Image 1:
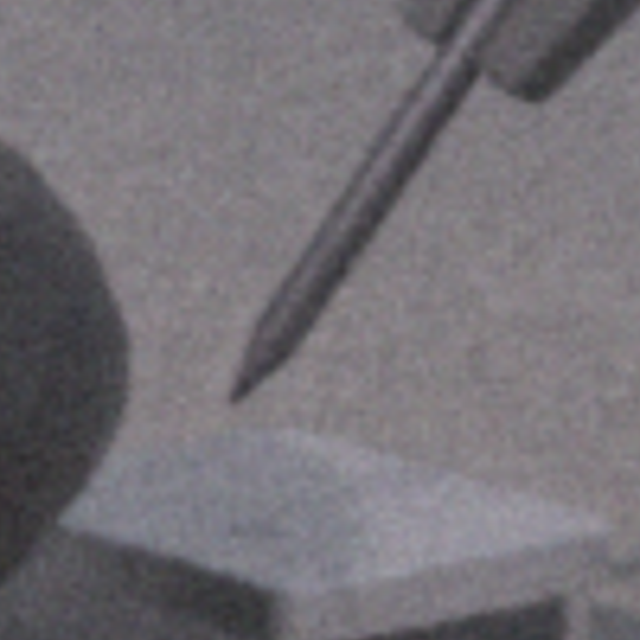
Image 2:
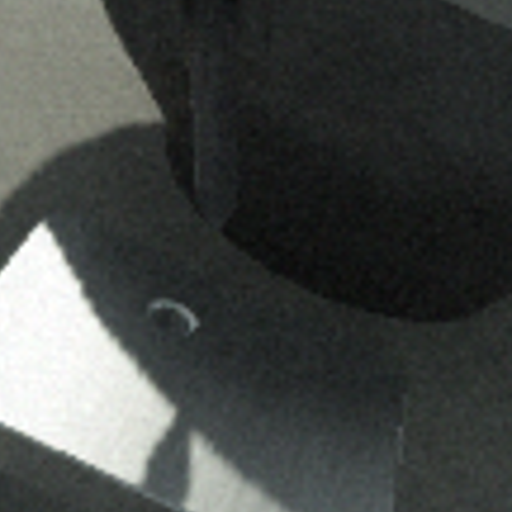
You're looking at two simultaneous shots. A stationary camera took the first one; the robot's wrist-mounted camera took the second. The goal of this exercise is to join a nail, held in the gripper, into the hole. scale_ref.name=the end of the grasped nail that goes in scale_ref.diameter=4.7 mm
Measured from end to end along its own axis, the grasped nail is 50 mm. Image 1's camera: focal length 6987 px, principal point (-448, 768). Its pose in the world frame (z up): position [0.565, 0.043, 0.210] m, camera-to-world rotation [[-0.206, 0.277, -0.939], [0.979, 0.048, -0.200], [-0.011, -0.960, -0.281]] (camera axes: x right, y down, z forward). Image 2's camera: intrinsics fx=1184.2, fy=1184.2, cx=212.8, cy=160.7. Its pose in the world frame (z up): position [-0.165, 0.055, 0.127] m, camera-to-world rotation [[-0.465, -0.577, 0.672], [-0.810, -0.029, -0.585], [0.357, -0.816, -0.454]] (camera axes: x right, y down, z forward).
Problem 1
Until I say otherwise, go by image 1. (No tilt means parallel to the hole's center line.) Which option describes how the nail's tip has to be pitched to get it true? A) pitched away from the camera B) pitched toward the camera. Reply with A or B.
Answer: A
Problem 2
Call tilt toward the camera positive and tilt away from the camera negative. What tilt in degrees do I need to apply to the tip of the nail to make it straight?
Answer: -12°
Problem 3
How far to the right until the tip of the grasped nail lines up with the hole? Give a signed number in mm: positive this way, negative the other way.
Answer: 2.3
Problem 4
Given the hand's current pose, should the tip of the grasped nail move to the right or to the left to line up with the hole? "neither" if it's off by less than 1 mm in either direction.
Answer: right
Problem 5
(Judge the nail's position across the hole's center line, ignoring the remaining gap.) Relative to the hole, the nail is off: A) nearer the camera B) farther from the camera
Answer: A
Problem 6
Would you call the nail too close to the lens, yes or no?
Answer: Yes
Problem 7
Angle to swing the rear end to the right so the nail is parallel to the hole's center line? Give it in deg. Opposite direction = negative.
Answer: -33
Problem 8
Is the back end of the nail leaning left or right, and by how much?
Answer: Right, 33°
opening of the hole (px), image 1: (253, 527)
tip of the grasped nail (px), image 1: (231, 404)
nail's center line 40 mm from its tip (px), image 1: (468, 47)
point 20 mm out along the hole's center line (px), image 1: (257, 321)
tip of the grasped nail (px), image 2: (218, 230)
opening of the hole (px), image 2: (172, 316)
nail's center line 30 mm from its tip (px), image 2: (213, 73)
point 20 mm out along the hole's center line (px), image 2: (232, 183)
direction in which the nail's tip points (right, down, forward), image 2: [0.02, 0.56, 0.83]
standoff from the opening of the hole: 12.2 mm
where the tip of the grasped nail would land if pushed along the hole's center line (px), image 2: (182, 308)
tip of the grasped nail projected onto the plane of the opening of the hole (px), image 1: (229, 530)
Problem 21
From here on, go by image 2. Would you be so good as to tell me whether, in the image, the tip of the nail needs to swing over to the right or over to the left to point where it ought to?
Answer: It needs to swing 13° over to the left.
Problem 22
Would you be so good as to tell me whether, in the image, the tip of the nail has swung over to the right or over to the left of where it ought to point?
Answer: It has swung 13° over to the right.
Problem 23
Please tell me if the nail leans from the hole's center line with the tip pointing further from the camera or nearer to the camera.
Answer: further
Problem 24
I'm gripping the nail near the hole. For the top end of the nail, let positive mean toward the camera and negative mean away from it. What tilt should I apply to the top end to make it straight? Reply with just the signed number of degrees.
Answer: -32
